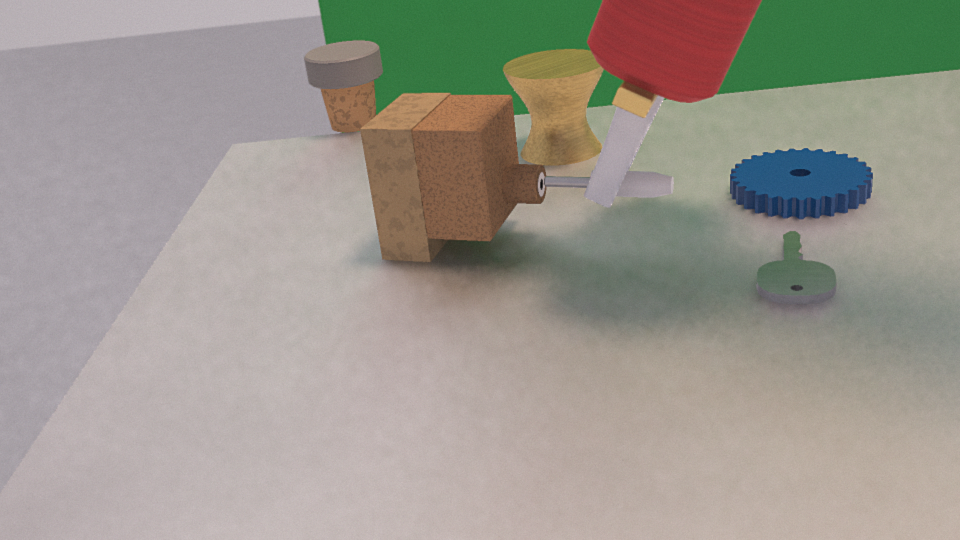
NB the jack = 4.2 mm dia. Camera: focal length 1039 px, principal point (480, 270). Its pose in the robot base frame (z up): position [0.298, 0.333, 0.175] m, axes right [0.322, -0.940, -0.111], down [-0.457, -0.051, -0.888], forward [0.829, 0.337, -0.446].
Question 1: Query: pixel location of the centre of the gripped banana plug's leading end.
(544, 181)

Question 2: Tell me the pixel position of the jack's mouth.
(541, 184)

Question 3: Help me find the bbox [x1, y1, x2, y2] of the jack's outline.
[539, 178, 543, 190]

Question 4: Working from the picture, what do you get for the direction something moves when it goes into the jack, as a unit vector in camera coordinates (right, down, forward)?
[-0.94, -0.05, 0.34]

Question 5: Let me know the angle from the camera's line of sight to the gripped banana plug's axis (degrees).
74°

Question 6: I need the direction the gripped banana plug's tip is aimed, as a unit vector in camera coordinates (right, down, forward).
[-0.94, -0.06, 0.34]

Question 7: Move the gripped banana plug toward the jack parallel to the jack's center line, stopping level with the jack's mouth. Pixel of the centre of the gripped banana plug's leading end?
(540, 181)

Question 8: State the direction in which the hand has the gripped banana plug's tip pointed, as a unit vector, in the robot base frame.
[0.00, 1.00, 0.01]

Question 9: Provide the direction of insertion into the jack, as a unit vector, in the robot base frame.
[0.00, 1.00, 0.00]

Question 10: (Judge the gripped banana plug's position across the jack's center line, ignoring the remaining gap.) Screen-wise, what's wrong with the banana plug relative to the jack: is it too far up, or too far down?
It's too far up on the screen.

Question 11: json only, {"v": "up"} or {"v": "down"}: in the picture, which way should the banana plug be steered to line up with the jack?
{"v": "down"}

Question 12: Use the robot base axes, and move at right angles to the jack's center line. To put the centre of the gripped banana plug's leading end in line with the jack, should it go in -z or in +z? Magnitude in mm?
-z, 1.8 mm

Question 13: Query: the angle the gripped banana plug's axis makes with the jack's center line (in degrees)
0°
